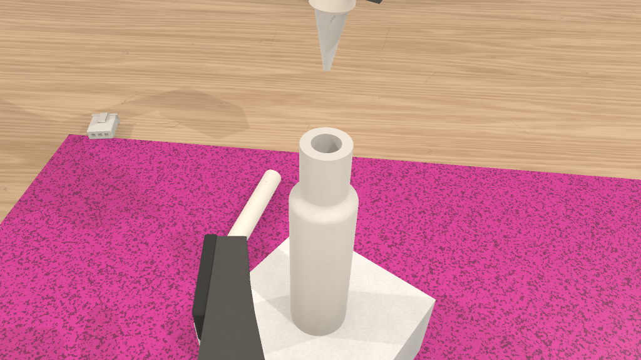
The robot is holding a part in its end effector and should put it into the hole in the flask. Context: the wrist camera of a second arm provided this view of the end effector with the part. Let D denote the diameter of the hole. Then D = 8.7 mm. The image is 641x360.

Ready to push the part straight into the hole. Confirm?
No. Shift the part 1 mm right and 1 mm closer to the camera. Then push it straight in.

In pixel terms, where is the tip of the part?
(326, 69)

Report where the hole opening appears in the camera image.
(326, 143)

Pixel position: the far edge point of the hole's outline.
(326, 133)

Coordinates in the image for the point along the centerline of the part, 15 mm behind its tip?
(331, 12)

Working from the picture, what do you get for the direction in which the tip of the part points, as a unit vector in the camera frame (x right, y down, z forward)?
[-0.06, 0.73, 0.69]

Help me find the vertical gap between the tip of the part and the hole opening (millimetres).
22 mm

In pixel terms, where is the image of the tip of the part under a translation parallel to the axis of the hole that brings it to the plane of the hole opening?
(323, 140)

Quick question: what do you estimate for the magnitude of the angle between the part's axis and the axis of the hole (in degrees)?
2.2 degrees
